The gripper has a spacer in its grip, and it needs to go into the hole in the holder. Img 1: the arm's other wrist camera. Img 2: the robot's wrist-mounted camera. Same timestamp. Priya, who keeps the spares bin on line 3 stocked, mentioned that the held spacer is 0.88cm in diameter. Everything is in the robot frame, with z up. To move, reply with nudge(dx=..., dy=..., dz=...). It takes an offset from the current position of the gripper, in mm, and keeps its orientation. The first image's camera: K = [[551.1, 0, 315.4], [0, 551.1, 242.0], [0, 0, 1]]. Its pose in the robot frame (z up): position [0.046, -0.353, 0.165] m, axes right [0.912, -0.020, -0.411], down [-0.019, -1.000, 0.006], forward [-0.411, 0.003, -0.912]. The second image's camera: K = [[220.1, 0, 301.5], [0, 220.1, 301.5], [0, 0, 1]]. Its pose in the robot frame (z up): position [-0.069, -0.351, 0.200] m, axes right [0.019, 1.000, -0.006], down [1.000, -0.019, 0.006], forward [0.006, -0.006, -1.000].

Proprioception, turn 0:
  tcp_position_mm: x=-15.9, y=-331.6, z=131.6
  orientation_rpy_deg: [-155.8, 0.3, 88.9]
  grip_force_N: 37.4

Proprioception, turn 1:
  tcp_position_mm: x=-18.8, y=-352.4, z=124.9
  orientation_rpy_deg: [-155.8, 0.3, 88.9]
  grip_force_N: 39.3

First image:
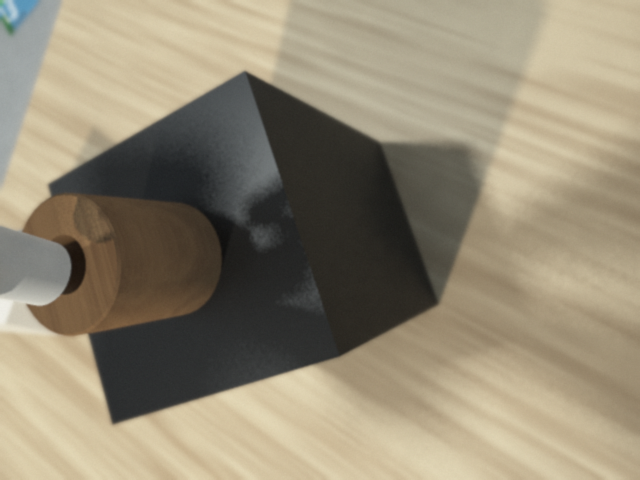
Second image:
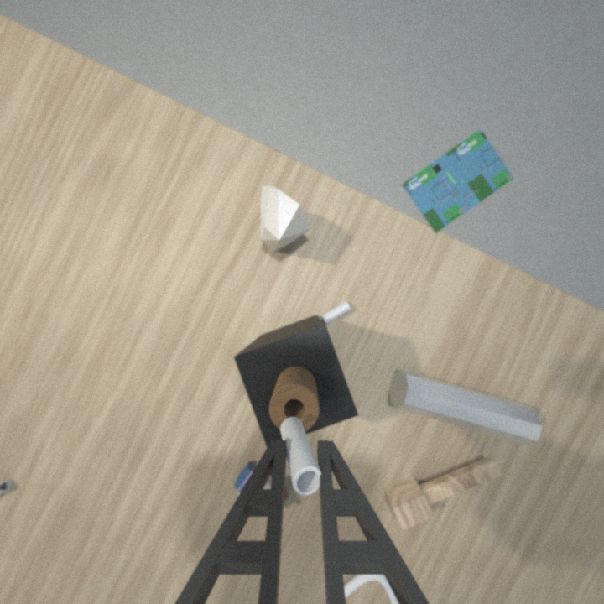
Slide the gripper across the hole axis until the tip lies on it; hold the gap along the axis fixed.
nudge(dx=-3.9, dy=0.9, dz=0.0)

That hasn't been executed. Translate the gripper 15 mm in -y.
nudge(dx=0.0, dy=-15.0, dz=0.0)

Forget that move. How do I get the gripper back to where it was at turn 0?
nudge(dx=2.9, dy=20.8, dz=6.7)

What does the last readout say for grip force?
39.3 N
